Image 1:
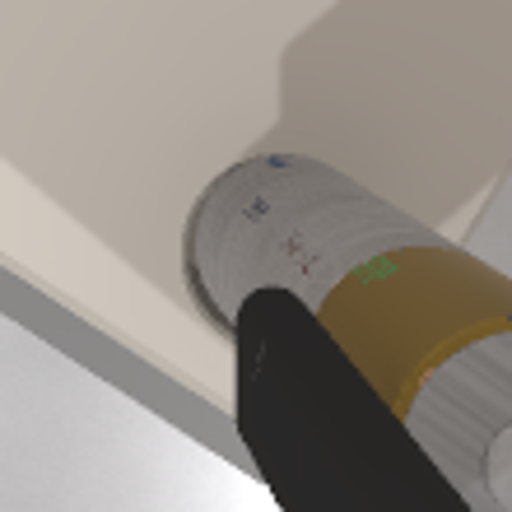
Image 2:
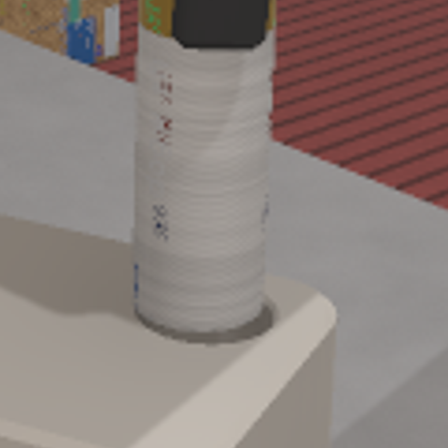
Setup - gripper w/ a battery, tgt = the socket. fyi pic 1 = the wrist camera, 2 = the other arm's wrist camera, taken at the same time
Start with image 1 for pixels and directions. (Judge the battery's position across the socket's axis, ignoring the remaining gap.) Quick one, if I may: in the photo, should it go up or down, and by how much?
Down, 1.4 mm
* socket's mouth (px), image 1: (279, 254)
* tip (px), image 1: (285, 244)
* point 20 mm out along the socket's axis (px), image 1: (327, 299)
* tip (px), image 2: (197, 302)
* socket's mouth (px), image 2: (206, 310)
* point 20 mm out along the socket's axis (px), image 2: (209, 194)
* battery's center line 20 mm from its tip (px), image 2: (201, 187)
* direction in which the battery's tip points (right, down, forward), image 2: [-0.01, 0.96, 0.30]
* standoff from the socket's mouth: 1.2 mm
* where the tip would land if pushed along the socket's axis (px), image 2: (197, 309)
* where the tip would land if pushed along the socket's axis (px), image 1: (282, 242)

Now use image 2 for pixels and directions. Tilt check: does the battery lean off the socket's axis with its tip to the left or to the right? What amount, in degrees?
0.0°
